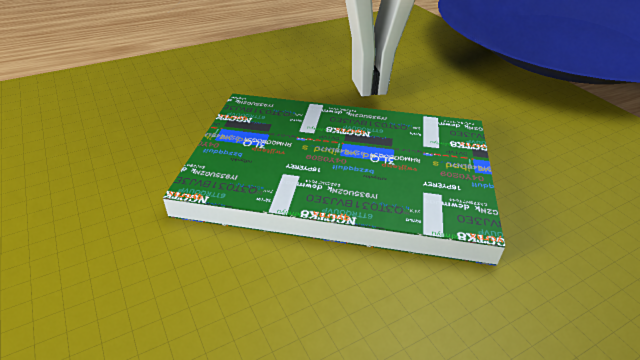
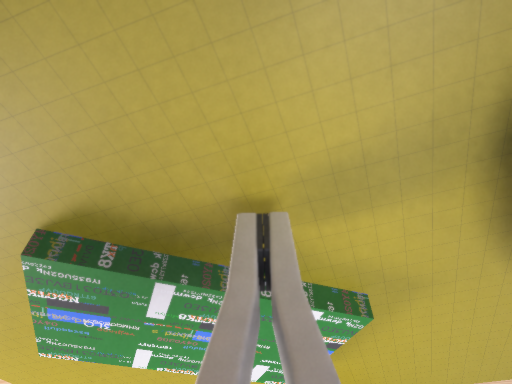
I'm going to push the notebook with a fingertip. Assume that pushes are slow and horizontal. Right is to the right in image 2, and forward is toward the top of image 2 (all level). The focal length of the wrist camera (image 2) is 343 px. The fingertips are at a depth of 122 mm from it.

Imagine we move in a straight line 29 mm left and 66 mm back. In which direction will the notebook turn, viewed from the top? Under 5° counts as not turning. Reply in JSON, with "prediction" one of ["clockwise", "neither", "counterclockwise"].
{"prediction": "neither"}

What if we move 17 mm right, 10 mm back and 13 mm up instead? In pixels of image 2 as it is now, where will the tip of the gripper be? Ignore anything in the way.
(313, 284)

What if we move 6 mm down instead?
(263, 222)

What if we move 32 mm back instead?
(262, 285)
